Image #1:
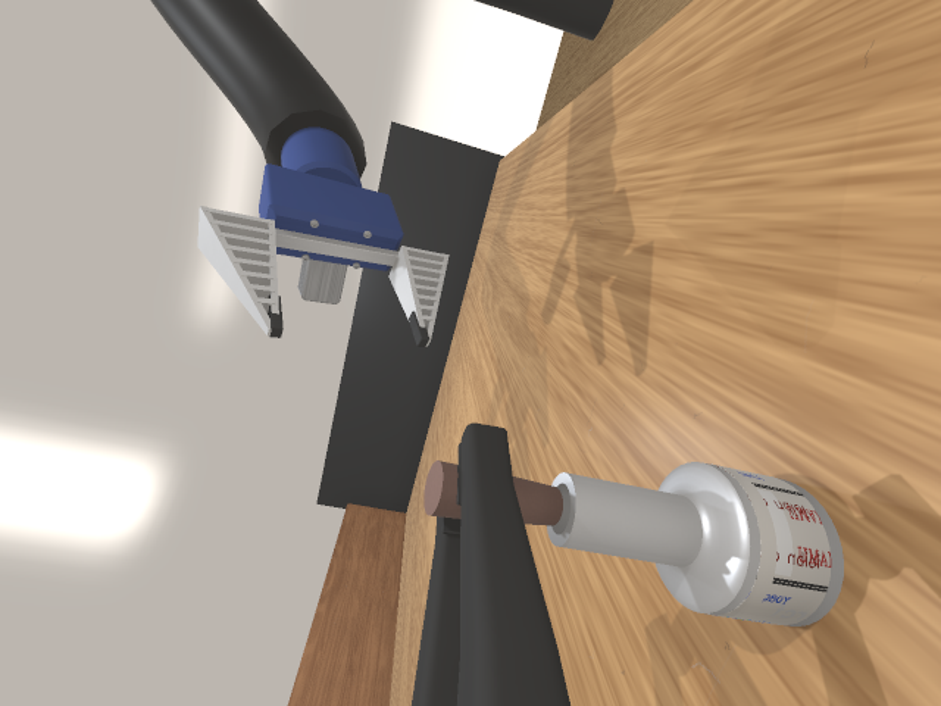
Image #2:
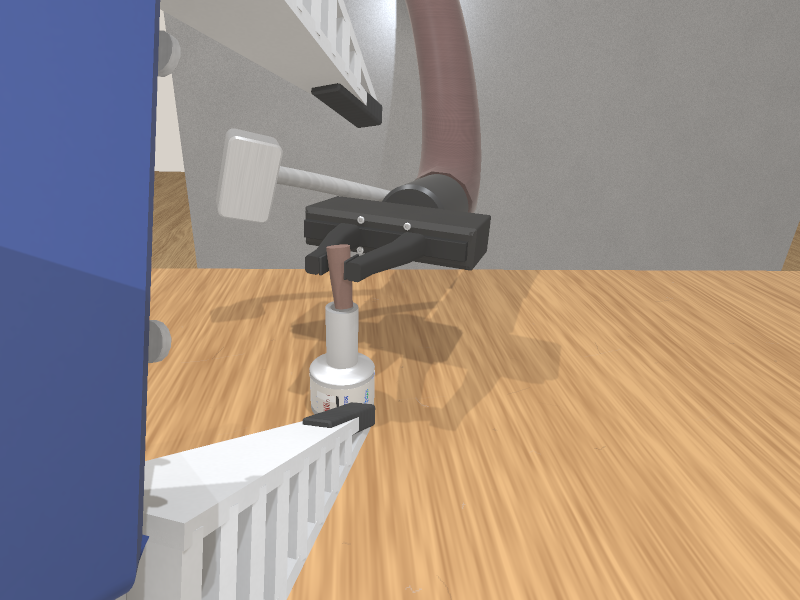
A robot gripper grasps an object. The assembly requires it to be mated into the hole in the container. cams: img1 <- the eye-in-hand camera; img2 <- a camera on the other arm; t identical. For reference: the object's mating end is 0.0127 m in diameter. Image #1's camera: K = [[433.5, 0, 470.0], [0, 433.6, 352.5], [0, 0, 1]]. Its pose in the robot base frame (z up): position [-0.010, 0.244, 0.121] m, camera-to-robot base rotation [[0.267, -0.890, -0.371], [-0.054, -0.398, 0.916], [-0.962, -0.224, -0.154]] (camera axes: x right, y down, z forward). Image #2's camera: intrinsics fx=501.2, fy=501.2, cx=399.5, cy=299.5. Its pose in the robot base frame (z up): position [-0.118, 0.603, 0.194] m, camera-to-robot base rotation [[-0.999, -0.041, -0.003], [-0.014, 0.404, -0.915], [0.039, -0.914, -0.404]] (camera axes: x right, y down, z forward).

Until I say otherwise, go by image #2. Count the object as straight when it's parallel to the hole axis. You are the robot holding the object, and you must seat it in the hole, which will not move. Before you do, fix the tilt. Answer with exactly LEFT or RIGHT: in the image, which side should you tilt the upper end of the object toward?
RIGHT

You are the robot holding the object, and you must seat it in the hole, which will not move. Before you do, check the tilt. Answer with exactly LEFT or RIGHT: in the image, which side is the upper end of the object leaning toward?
LEFT

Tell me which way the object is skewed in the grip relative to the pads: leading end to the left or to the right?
Right

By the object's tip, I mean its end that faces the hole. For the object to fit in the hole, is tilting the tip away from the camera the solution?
Yes

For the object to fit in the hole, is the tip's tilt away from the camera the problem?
No

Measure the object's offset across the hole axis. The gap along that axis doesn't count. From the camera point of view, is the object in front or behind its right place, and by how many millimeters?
In front, 2.4 mm

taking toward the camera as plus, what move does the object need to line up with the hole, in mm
-2.4 mm

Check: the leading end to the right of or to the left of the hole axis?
Right
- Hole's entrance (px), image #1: (559, 508)
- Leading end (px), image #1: (552, 505)
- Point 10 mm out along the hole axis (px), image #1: (525, 502)
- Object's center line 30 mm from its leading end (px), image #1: (453, 490)
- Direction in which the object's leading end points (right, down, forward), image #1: [0.91, 0.25, 0.34]
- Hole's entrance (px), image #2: (341, 307)
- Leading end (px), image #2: (343, 306)
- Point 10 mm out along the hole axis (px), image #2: (341, 291)
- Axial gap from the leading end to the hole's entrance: 1.2 mm
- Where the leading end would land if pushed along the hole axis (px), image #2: (343, 308)
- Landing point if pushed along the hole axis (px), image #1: (556, 506)
